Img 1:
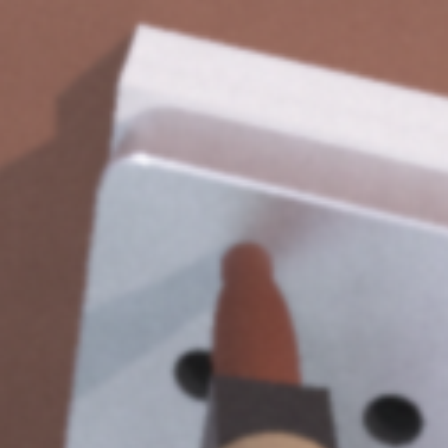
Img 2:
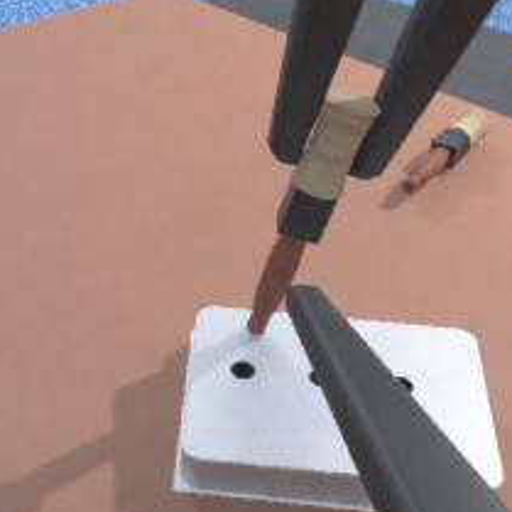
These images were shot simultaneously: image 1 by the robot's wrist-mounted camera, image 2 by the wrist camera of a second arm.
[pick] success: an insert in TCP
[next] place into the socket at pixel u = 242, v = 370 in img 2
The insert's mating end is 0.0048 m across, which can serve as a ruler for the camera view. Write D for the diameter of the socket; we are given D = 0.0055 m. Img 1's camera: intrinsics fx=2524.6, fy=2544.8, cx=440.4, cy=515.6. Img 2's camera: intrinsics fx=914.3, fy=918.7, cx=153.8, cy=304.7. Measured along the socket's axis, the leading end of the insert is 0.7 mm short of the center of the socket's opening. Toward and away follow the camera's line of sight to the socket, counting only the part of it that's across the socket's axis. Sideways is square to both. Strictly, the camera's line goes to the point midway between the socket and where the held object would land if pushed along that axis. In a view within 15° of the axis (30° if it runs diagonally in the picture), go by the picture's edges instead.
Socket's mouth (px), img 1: (203, 375)
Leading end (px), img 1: (246, 264)
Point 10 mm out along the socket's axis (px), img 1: (181, 433)
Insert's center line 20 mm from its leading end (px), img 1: (257, 367)
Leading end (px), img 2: (254, 329)
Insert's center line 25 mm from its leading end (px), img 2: (289, 247)
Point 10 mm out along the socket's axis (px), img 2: (246, 339)
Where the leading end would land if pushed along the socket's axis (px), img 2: (254, 331)
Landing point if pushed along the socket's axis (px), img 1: (247, 261)
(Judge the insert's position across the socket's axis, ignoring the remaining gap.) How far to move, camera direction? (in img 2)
13.4 mm toward the camera.
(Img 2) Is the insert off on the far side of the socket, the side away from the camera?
Yes
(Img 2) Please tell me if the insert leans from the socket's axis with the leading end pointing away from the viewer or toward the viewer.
Toward
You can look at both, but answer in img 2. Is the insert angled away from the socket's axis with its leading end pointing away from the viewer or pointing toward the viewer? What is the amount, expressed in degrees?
Toward, 7°
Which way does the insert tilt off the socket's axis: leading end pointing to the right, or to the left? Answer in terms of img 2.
Left
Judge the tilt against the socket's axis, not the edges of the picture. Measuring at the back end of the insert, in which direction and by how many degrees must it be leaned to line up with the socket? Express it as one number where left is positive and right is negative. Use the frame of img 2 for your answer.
+12°
